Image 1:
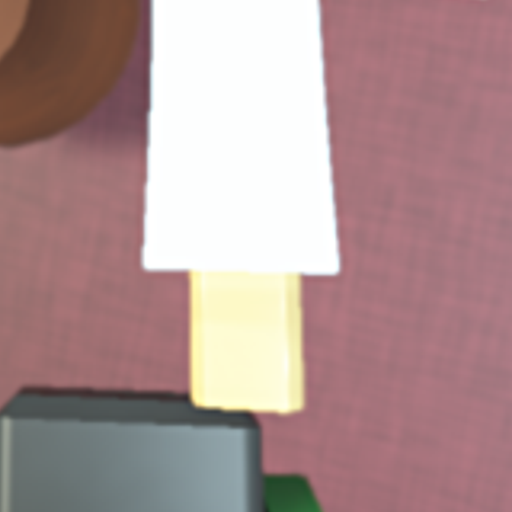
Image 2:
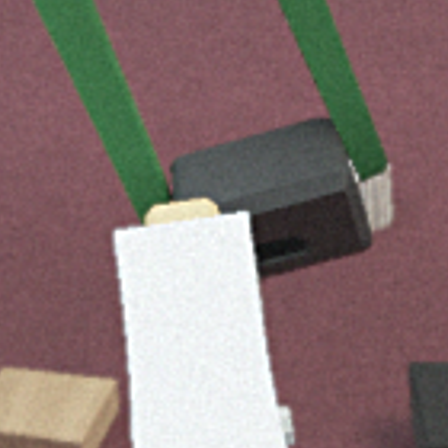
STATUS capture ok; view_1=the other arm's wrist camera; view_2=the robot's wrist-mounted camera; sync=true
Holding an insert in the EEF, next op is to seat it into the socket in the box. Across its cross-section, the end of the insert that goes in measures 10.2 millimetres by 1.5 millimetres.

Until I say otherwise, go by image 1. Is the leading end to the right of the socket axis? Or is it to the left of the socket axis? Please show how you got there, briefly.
Leading end at [246, 407], socket at [144, 393]
Gap along the axis ≈ 0.2 mm
Pushed straight in, it lands at [246, 409]
Its miss has a component of 102.1 px to the right
Scale that way ≈ 10.32 px/mm
Offset = 102.1 / 10.32 = 9.9 mm
Final answer: right

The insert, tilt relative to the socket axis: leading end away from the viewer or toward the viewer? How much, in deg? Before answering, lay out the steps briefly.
If it were straight, the insert would be seen about 84° from end-on
It's seen about 83° from end-on
Its back end leans 84 - 83 = 1° toward the viewer, so its leading end points away from the viewer
Final answer: away, 1°

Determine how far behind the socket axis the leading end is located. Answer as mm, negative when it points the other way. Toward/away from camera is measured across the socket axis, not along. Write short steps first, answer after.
Image 1: leading end at [246, 407], socket at [144, 393]
Image 2: leading end at [180, 206], socket at [268, 253]
Let g be the gap along the axis, d the offset away from image 1's camera, and s the offset to the right in image 1
s ≈ 9.9 mm
In image 1 it looks -0.9 mm out along the axis: 1.0 g + 0.1 d = -0.9
In image 2 it looks -8.4 mm out along the axis: 0.56 g + 0.83 d + 0.04 s = -8.4
Solving: g = 0.2 mm, d = -10.7 mm
Final answer: -10.7

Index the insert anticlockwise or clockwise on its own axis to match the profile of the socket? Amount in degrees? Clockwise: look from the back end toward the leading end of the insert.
anticlockwise, 8°
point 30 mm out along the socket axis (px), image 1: [143, 100]
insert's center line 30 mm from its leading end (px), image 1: [240, 87]
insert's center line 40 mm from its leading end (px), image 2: [204, 396]
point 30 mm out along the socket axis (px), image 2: [300, 396]
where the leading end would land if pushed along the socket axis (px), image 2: [180, 206]
